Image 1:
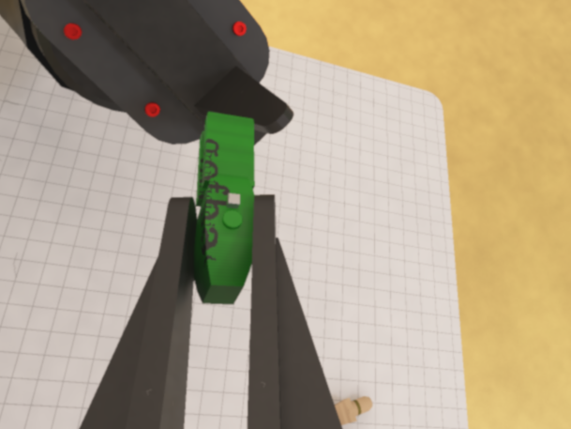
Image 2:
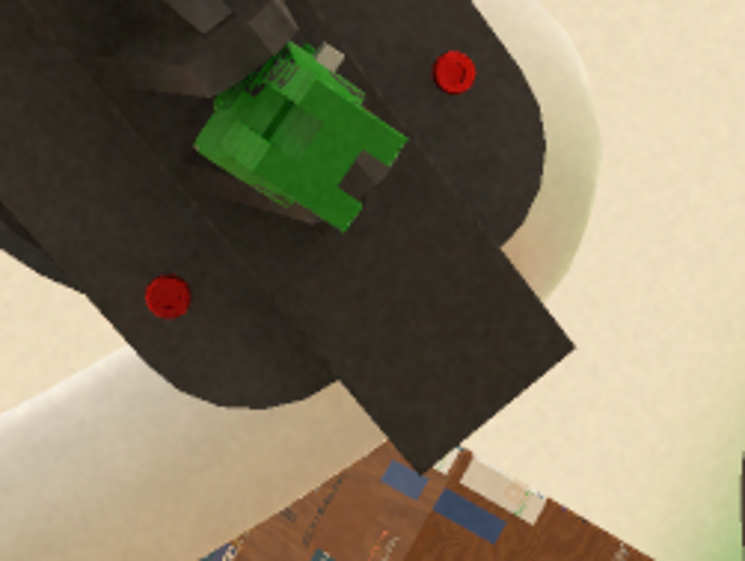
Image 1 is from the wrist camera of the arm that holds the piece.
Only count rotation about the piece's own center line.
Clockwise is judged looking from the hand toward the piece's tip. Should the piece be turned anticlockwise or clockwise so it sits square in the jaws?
anticlockwise
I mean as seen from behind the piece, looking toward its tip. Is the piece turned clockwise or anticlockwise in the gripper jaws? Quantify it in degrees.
clockwise, 18°
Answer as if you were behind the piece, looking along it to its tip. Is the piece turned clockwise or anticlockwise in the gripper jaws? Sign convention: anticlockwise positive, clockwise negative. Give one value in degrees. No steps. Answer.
-18
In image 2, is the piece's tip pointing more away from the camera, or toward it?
toward
